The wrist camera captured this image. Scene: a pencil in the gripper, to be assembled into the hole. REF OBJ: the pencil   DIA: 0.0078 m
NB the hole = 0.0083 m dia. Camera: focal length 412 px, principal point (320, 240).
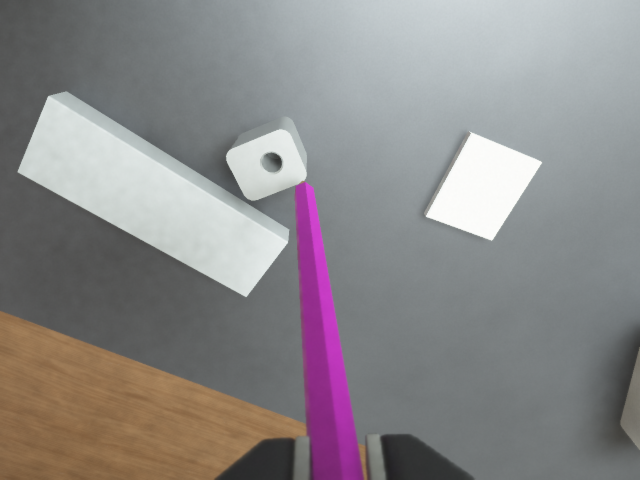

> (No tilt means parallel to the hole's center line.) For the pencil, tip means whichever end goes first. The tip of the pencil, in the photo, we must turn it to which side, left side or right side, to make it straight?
right
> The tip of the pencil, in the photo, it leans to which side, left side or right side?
left
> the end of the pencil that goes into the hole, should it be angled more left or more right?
right
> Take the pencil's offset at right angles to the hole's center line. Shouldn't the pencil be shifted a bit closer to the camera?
Yes
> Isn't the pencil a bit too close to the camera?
No
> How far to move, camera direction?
4.3 mm toward the camera.
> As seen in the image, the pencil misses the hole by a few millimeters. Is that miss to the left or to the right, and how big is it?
To the right, 13.5 mm
